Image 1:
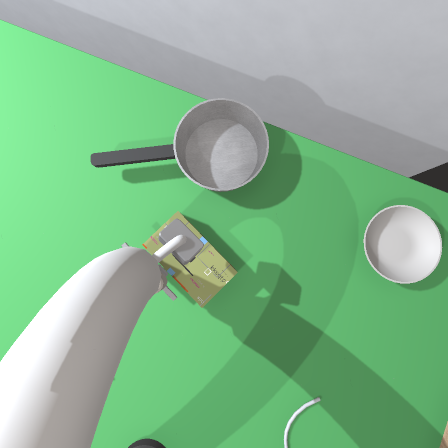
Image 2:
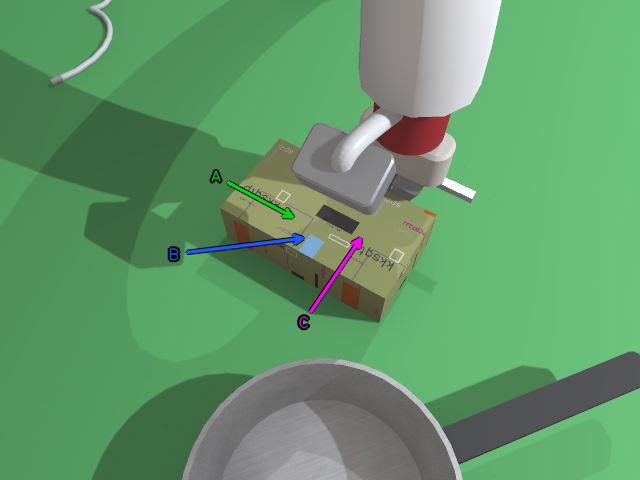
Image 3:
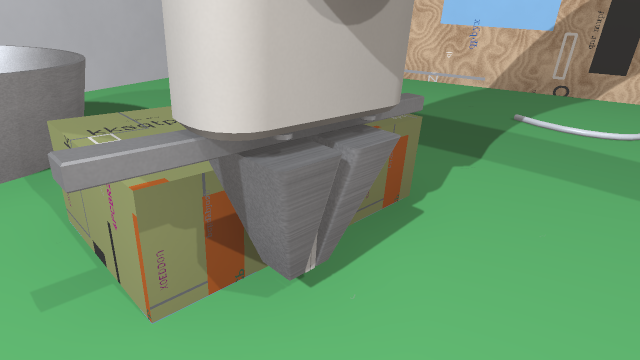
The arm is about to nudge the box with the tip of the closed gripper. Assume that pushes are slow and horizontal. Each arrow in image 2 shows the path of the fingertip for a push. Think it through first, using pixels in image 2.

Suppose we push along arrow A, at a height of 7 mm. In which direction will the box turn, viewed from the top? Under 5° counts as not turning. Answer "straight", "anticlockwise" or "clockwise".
Center of mass: (327, 226)
Path: (228, 182) to (292, 216)
Looking along the push, its line passes 1 mm left of the center of mass.
That leaves almost no lever to turn it.
Answer: straight
